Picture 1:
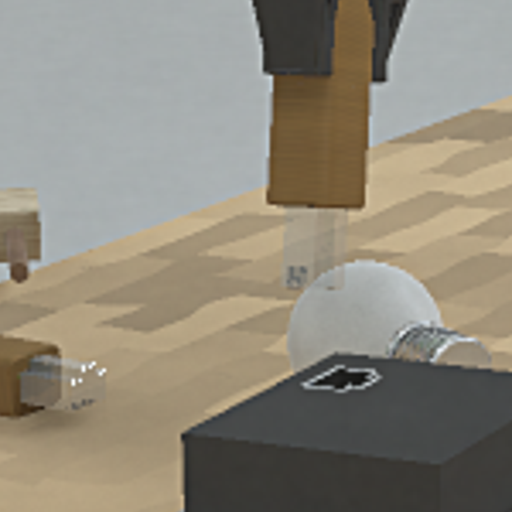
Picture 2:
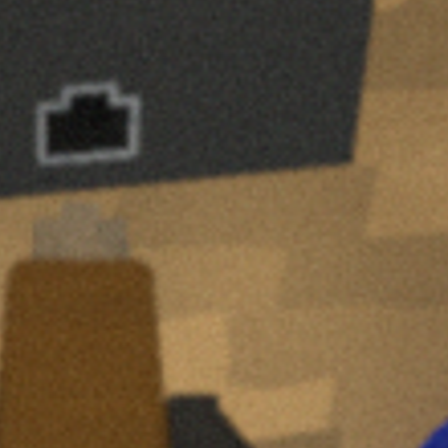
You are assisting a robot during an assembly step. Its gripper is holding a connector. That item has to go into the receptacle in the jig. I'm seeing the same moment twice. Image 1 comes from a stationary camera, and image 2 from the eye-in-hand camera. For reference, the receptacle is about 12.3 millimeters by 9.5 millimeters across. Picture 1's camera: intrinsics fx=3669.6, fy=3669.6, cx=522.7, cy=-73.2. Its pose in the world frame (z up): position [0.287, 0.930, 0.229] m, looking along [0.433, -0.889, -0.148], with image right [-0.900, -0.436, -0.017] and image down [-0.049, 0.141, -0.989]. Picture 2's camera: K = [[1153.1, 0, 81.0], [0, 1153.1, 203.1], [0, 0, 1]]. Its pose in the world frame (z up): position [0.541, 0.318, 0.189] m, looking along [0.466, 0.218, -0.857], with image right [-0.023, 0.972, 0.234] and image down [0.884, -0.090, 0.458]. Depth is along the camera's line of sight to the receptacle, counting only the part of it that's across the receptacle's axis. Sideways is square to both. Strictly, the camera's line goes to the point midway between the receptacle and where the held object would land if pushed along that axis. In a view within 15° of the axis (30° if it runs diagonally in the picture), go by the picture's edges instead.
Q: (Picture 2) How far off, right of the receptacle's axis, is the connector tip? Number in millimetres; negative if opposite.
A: -7.8
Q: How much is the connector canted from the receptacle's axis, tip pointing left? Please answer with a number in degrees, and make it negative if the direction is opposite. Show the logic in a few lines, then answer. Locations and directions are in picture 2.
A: Tip at (80, 237)
30 mm back along its center line: (79, 384)
If it were straight, that would be at (145, 371)
The difference has a component of 63.7 px left
At about 9.21 px/mm, that's 63.7 / 9.21 = 6.9 mm
Its rear end leans asin(6.9 / 30) = 13° that way, so its tip points right
=> -13
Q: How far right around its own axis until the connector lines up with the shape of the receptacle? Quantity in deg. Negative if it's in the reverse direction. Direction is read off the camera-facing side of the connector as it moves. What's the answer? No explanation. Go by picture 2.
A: 1
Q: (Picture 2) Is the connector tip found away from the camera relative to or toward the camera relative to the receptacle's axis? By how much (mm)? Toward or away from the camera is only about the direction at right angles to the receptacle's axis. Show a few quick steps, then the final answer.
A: Picture 2: tip at (80, 237), receptacle at (88, 130)
Picture 1: tip at (311, 288), receptacle at (340, 379)
Let g be the gap along the axis, d the offset away from picture 2's camera, and s the offset to the right in picture 2
s ≈ -7.8 mm
In picture 2 it looks 11.5 mm out along the axis: 0.47 g + 0.88 d + 0.05 s = 11.5
In picture 1 it looks 16.9 mm out along the axis: 0.96 g + 0.01 d - 0.27 s = 16.9
Solving: g = 15.4 mm, d = 5.3 mm
=> Away, 5.3 mm
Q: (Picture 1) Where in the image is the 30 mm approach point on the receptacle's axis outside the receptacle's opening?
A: (336, 220)
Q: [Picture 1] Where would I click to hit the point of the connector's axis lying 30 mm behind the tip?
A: (319, 127)
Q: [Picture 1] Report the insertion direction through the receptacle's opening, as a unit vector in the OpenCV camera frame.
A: [0.02, 0.99, 0.15]
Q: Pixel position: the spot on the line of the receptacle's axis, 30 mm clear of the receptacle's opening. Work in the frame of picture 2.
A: (149, 233)
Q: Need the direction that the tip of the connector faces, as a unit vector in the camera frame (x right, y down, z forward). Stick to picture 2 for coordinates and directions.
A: [0.00, -0.50, 0.86]
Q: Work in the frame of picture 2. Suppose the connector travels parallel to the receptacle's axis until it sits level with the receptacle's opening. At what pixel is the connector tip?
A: (55, 185)
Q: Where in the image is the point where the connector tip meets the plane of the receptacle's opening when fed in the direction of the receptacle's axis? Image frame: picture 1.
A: (313, 368)
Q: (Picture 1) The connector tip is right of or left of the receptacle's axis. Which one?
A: Left
